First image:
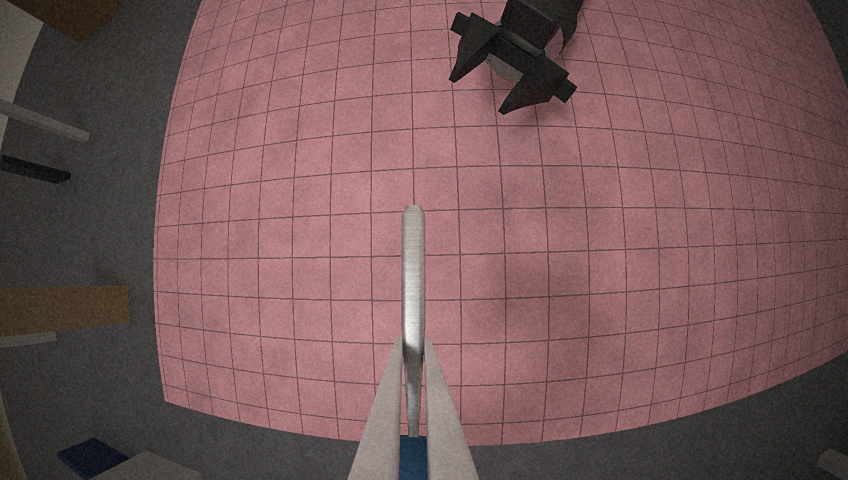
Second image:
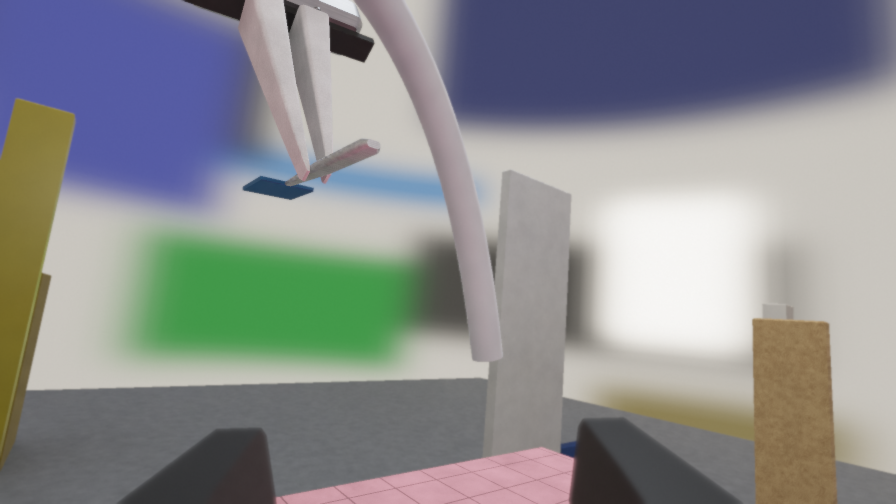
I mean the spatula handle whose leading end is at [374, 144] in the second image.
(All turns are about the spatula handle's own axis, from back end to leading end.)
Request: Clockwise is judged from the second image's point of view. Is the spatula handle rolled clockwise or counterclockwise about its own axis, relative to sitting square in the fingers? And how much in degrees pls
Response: 5° clockwise
